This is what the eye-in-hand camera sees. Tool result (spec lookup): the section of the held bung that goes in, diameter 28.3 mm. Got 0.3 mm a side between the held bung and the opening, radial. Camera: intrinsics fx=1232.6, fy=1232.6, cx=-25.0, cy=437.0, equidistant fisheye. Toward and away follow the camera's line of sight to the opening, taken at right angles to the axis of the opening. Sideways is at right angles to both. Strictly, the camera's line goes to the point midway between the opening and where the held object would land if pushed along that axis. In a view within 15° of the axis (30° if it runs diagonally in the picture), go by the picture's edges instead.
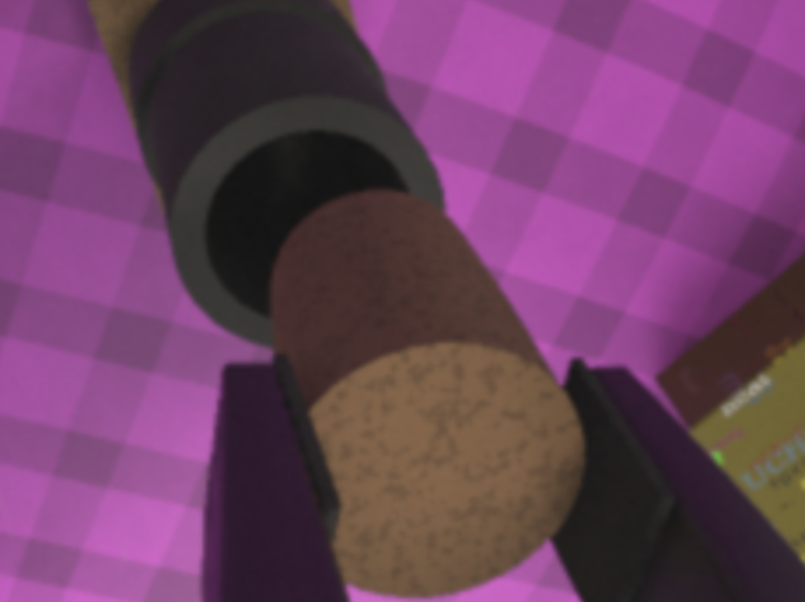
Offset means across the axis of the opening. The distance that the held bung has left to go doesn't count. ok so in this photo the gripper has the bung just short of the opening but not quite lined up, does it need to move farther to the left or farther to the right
farther to the left
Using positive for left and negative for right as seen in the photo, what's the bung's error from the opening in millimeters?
-5 mm
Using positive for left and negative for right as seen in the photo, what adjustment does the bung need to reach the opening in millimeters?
+5 mm
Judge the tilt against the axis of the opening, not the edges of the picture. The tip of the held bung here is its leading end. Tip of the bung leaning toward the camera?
No
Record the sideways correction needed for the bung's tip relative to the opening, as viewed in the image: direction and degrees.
Left, 3°
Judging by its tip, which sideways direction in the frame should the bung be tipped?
Left
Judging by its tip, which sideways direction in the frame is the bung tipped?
Right
